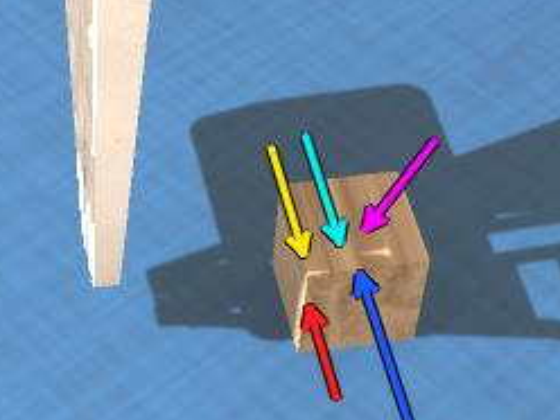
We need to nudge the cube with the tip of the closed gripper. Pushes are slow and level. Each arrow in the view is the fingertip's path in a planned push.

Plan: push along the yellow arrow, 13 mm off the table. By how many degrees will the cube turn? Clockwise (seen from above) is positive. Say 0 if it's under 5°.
-44
